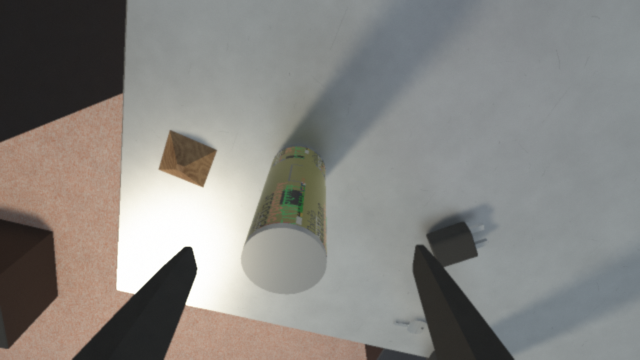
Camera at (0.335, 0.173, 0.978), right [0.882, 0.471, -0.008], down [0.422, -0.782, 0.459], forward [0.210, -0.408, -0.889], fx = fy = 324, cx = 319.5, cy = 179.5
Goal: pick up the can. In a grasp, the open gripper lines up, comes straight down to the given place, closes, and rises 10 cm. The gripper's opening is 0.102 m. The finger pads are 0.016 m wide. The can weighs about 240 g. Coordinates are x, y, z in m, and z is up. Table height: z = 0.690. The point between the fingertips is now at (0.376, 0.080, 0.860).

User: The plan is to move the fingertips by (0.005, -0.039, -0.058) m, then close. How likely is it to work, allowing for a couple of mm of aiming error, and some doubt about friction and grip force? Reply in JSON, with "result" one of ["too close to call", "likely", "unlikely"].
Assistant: {"result": "likely"}

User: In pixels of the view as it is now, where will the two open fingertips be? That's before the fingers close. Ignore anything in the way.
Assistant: (213, 242) and (364, 241)

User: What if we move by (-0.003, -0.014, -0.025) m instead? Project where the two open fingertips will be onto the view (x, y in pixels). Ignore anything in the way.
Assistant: (197, 242) and (383, 240)

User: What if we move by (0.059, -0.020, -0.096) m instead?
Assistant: (300, 221) and (429, 220)

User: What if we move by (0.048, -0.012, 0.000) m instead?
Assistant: (277, 308) and (477, 307)

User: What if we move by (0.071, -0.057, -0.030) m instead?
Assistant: (286, 324) and (439, 323)

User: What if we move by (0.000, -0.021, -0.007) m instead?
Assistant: (187, 276) and (386, 274)

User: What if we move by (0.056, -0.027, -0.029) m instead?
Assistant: (285, 289) and (450, 288)

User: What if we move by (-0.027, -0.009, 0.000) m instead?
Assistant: (132, 248) and (353, 246)

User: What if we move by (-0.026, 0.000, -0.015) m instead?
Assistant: (155, 218) and (362, 216)
